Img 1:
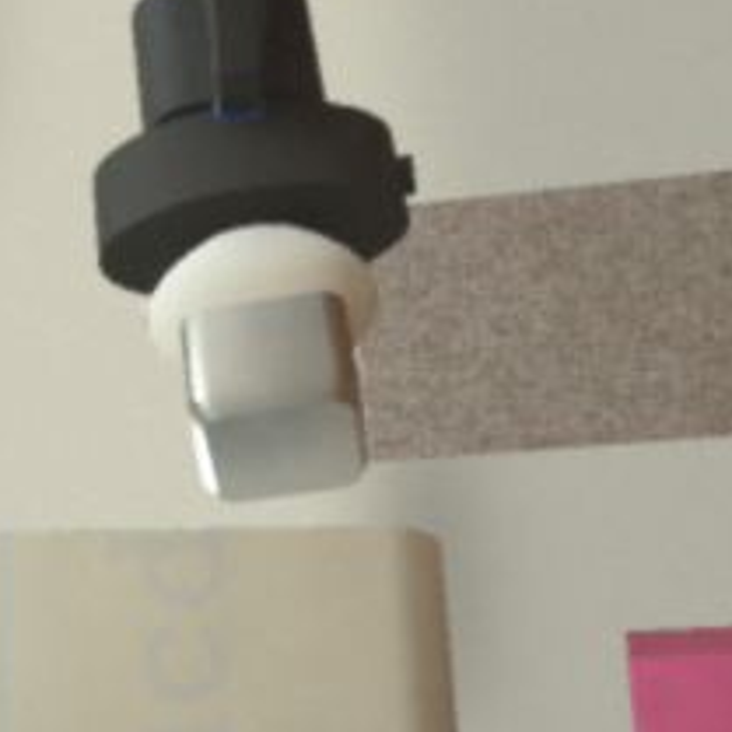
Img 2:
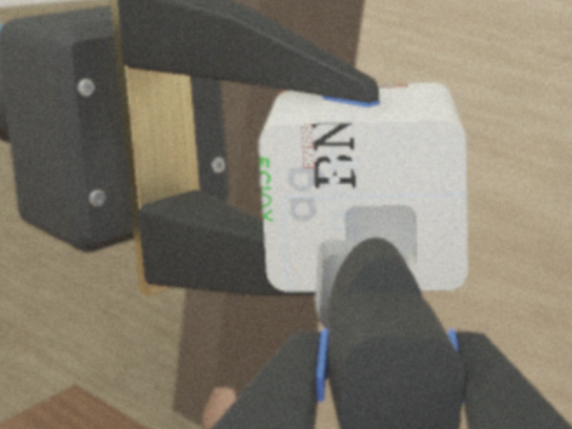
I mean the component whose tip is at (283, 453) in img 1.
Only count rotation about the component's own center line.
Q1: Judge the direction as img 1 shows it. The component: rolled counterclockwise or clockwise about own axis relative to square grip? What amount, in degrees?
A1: counterclockwise, 5 degrees
